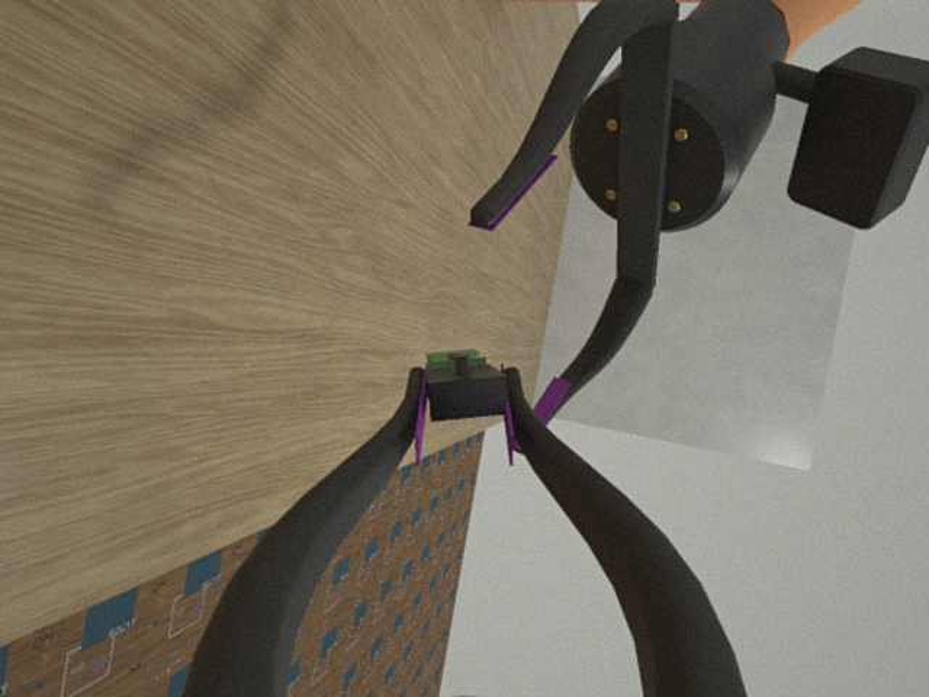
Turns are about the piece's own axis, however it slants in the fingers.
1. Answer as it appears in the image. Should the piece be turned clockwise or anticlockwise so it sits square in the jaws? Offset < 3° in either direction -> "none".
Clockwise
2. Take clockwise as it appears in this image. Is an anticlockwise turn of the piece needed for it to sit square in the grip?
No
